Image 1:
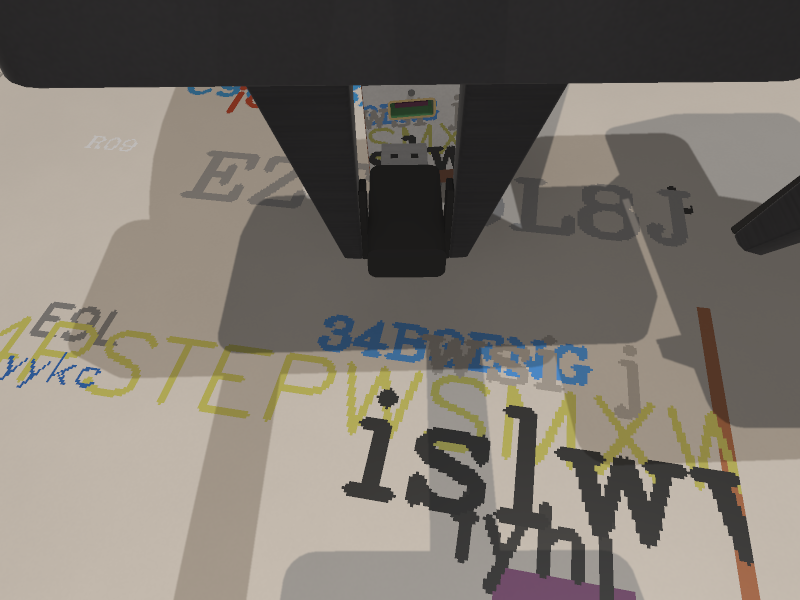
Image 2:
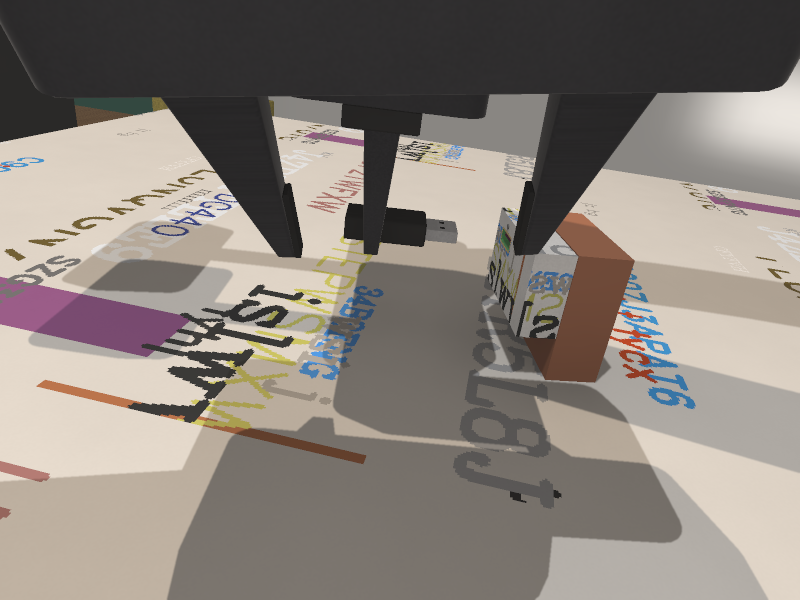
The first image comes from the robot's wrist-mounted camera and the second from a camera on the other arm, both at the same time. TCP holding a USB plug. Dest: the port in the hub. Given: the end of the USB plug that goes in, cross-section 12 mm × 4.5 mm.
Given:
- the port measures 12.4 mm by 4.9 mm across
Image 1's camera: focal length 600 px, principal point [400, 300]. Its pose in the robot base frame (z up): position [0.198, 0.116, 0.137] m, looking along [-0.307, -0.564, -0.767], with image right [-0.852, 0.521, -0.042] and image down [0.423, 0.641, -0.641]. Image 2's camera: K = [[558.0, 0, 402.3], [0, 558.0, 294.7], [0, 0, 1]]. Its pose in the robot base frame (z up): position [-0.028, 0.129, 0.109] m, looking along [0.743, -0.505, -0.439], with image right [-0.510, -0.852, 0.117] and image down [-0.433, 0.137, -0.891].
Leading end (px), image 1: [403, 149]
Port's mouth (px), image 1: [411, 108]
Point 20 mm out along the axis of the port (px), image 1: [418, 150]
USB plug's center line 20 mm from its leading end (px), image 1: [405, 199]
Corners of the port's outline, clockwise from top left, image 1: [389, 103], [433, 99], [433, 114], [390, 118]
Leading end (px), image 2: [455, 232]
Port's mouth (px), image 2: [505, 239]
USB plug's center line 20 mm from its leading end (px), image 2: [403, 226]
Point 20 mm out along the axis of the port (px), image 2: [454, 235]
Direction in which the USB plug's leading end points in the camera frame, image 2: [0.99, 0.10, 0.05]
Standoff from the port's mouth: 18.7 mm
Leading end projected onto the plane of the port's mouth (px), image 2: [503, 236]
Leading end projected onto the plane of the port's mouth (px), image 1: [398, 110]
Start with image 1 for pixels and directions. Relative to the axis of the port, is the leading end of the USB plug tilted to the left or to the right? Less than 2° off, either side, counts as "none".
Right
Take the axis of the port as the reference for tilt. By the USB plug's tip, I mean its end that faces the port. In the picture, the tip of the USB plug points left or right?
right
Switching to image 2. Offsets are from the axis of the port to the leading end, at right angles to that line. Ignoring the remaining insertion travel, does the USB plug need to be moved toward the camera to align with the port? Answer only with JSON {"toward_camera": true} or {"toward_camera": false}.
{"toward_camera": true}
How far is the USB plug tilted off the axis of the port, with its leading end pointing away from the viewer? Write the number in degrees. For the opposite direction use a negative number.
-3.8
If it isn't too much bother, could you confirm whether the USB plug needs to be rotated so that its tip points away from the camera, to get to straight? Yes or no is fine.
Yes
